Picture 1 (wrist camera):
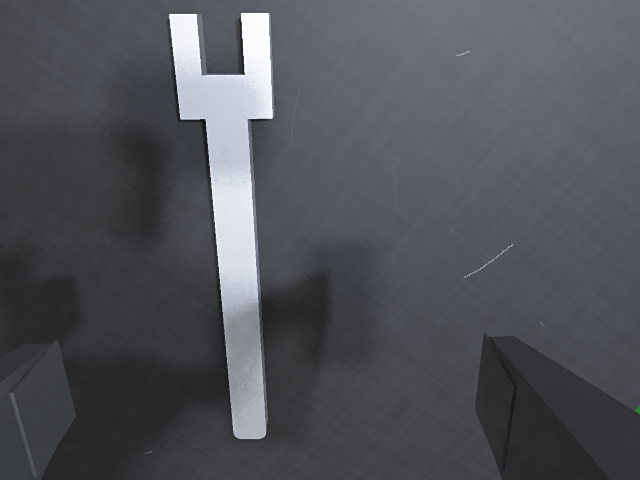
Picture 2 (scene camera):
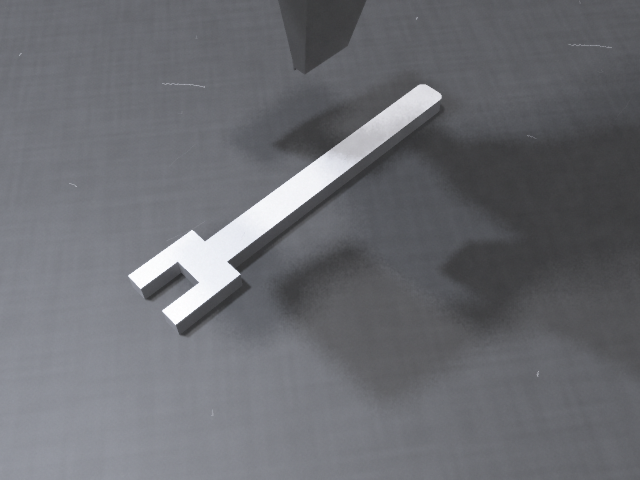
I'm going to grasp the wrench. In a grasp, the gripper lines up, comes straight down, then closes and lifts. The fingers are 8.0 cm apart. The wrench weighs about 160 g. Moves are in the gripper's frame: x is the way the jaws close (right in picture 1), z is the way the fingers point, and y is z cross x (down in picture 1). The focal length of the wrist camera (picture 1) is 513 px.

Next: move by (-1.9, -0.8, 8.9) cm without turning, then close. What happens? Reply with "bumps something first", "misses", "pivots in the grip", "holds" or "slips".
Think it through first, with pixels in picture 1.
Open fingertips: (123, 202) and (352, 199)
Their height above the table: 0.5 cm
Way in: clear.
The fingers overlap it by 0.3 cm from their tips.
Width at the pads: 1.3 cm
Once gripped, the pads press on it head-on.
Weight: about 160 g
Center of mass: (237, 237), 1.4 cm horizontally from the middle of where it's gripped
The pads can hold that.
Answer: holds
